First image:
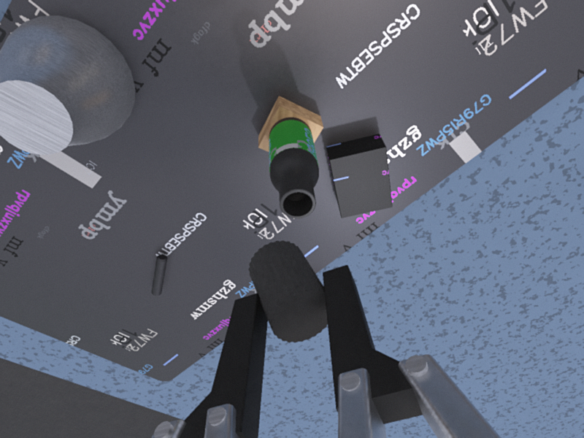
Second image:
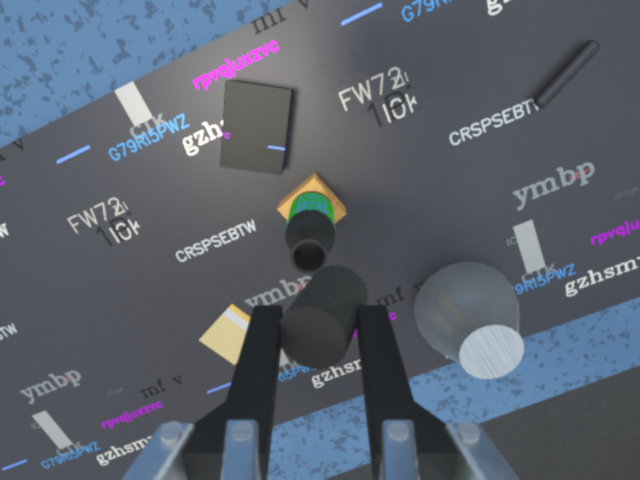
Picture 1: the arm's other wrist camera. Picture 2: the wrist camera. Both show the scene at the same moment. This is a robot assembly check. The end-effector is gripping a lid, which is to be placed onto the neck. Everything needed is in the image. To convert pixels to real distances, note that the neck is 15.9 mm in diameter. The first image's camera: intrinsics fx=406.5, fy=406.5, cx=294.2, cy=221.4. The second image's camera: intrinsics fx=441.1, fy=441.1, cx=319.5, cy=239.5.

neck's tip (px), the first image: (297, 204)
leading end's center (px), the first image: (276, 264)
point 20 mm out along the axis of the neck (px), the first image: (301, 233)
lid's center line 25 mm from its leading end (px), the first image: (298, 308)
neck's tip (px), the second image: (309, 257)
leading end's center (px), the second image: (338, 292)
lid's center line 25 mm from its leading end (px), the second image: (316, 330)
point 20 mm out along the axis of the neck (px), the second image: (307, 277)
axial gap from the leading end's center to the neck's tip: 32.7 mm
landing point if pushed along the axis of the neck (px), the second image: (335, 256)
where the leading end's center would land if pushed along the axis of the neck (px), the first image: (274, 213)
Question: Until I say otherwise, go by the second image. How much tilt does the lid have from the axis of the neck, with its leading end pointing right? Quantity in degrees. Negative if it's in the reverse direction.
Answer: 17
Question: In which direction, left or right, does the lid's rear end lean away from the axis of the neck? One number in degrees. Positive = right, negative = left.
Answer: -17
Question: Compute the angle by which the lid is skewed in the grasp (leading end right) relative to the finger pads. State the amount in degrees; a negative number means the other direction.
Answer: 17
